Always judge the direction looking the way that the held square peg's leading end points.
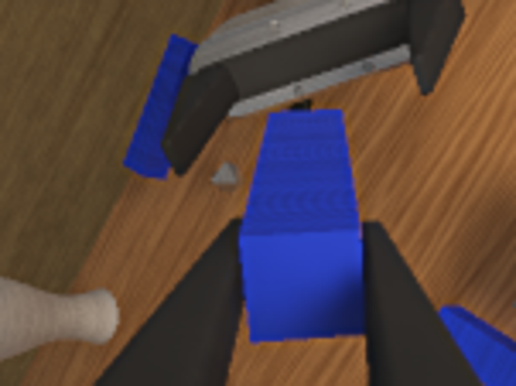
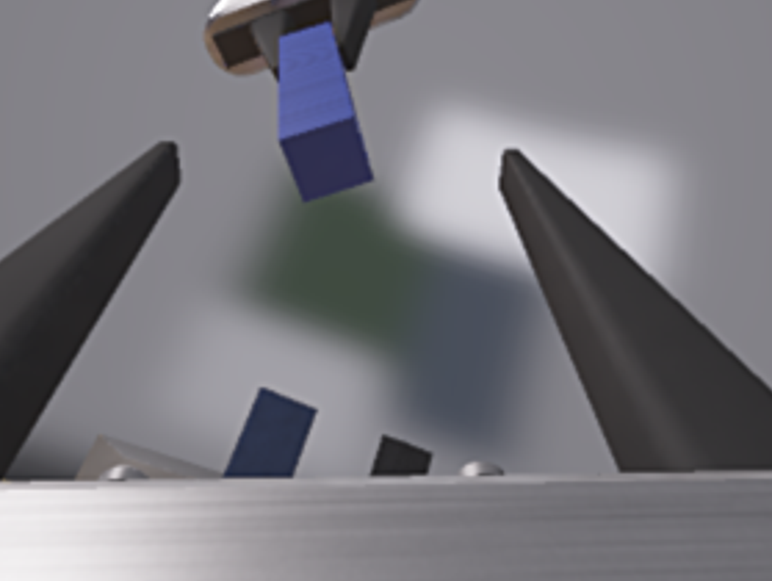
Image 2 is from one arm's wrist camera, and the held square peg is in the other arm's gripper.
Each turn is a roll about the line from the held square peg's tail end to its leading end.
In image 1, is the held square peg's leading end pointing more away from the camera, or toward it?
Away
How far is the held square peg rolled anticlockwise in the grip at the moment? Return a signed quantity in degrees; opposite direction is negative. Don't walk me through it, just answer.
4
